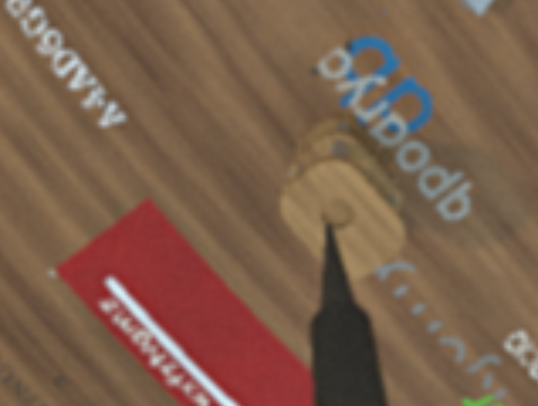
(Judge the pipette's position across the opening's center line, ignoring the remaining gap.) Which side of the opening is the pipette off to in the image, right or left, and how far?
Left, 1.8 mm
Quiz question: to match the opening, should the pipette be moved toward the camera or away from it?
Away from it
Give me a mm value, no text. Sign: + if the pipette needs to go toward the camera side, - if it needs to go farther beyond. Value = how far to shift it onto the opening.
-6.8
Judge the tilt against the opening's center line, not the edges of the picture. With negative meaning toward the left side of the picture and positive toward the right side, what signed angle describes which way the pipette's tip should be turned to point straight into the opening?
+5°
